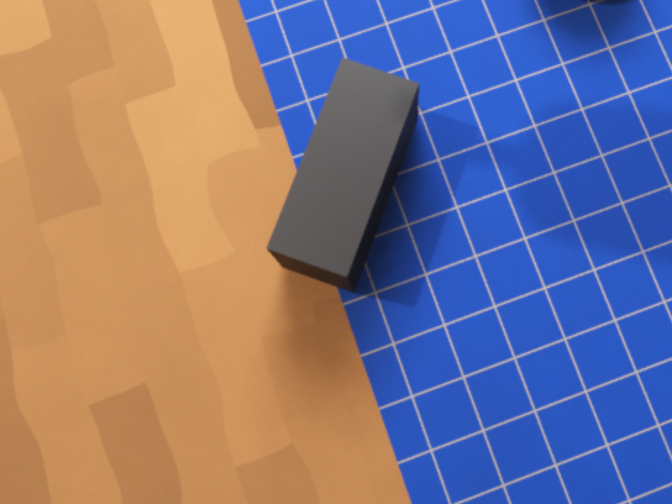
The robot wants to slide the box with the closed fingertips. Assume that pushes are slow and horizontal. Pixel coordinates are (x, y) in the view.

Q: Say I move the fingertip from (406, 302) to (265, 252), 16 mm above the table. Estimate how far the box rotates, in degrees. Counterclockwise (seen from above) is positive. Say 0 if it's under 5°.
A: -50

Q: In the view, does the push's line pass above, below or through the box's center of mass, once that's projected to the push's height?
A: Below it

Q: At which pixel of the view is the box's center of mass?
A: (348, 178)
